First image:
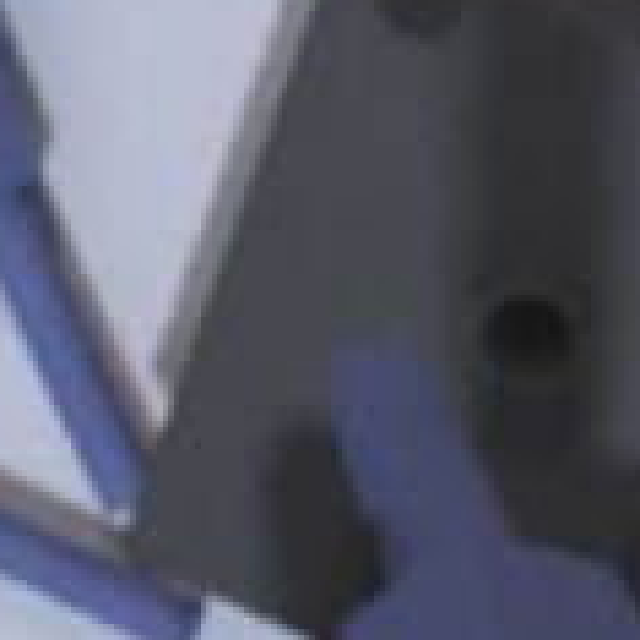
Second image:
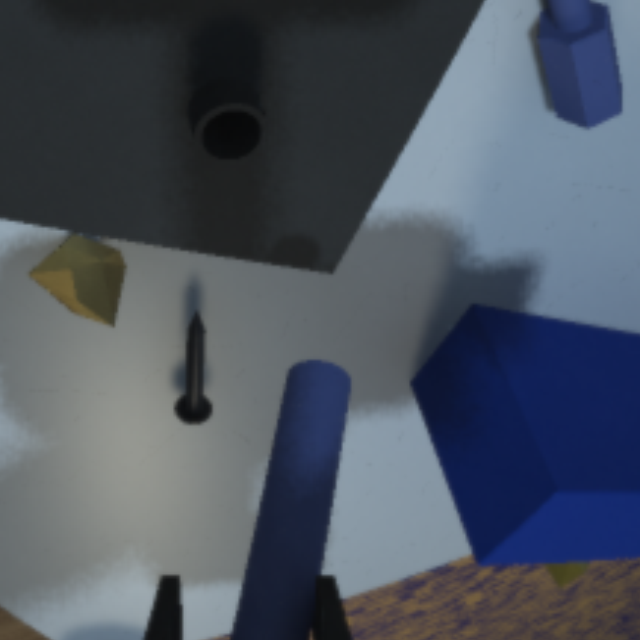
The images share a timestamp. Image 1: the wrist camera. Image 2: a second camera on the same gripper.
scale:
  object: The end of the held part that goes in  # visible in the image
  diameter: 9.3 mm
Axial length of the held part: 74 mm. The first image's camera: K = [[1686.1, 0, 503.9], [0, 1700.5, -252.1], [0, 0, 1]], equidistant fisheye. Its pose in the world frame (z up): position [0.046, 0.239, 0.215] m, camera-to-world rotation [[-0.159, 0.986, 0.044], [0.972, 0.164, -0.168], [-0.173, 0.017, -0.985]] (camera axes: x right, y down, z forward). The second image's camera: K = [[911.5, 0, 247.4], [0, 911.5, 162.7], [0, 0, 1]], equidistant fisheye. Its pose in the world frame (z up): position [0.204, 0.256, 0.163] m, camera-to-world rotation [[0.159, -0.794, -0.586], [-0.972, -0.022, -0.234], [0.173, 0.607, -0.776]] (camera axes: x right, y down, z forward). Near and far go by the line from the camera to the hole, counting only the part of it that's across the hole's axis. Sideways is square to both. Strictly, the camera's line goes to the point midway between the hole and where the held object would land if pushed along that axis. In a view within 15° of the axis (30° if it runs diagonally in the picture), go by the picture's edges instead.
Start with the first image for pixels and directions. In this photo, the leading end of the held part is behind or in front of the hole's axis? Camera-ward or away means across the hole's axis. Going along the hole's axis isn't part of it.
in front

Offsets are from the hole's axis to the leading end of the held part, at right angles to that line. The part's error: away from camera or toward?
Toward the camera.

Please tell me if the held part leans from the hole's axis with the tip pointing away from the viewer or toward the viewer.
away

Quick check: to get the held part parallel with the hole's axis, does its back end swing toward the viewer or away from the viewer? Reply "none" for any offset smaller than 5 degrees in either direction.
away

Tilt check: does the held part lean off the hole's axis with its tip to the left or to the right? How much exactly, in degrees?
left, 17 degrees
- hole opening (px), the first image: (529, 339)
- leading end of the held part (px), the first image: (384, 392)
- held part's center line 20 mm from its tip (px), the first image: (417, 481)
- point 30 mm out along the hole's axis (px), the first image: (478, 450)
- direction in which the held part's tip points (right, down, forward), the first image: [-0.19, 0.04, 0.98]
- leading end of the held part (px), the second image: (319, 379)
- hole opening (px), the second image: (231, 135)
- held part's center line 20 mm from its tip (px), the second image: (296, 501)
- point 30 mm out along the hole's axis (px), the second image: (265, 257)
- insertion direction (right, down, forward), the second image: [-0.17, -0.61, 0.78]
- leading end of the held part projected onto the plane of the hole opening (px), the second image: (261, 184)
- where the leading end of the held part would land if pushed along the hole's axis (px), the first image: (481, 239)

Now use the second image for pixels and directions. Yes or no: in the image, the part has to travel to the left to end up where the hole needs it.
Yes

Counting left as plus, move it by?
2.7 mm
